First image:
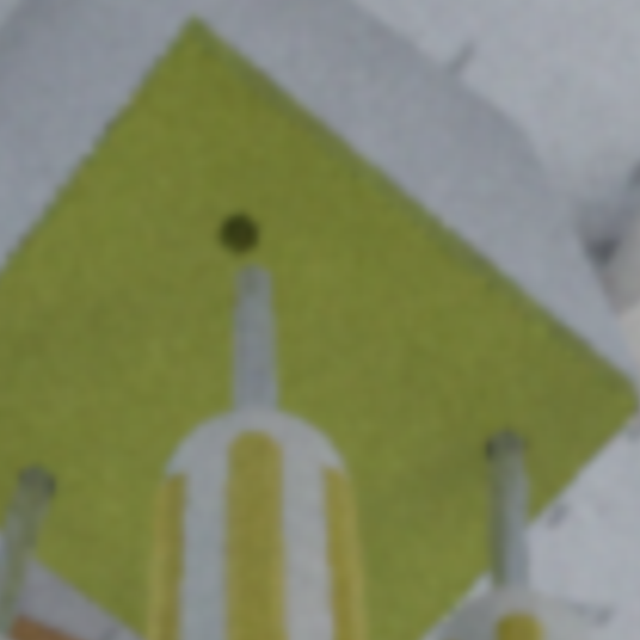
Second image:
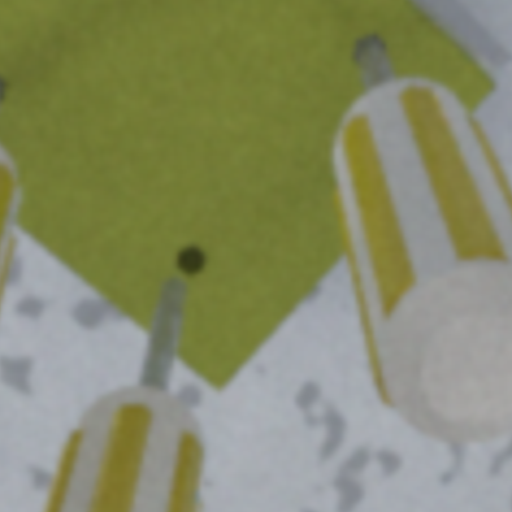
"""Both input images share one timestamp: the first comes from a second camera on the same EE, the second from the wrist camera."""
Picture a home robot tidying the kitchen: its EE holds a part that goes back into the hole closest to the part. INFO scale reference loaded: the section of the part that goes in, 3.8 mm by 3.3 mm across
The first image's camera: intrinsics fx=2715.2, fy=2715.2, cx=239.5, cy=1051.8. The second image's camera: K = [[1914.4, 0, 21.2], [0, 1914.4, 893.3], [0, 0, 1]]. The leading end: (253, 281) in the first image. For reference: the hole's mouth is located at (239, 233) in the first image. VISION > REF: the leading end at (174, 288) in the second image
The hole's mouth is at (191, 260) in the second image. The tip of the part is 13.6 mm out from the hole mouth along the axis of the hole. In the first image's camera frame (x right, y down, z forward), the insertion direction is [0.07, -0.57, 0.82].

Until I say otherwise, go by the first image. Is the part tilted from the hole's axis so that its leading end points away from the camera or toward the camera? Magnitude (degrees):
away, 2 degrees
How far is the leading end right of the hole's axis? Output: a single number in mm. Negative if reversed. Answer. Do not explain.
2.3
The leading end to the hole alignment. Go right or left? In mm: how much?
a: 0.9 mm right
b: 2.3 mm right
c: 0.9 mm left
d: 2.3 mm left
d
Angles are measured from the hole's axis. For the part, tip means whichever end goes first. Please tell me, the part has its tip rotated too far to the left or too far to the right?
Too far to the left.
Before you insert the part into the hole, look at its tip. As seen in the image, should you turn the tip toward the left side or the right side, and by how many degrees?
The right side, 4 degrees
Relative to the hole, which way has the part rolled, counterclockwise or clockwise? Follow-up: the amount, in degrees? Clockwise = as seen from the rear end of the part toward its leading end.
Hard to tell from this view: somewhere between 18 degrees clockwise and 20 degrees counterclockwise. A closer look or another angle would help.
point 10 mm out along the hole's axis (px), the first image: (232, 266)
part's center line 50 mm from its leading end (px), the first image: (255, 474)
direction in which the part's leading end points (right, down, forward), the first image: [0.00, -0.56, 0.83]
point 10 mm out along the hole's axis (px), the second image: (191, 282)
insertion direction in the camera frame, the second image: [0.07, -0.58, 0.81]
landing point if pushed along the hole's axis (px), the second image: (175, 258)
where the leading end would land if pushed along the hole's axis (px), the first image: (261, 236)
